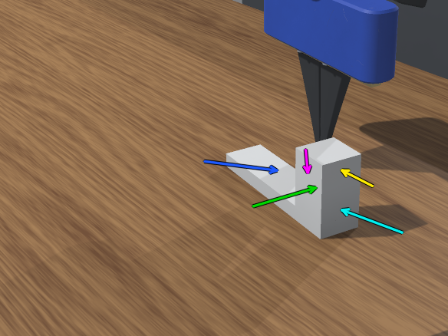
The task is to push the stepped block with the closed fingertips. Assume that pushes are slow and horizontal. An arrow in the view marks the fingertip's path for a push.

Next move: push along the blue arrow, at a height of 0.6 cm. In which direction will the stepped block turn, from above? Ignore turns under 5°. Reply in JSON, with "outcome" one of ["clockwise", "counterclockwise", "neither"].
{"outcome": "clockwise"}
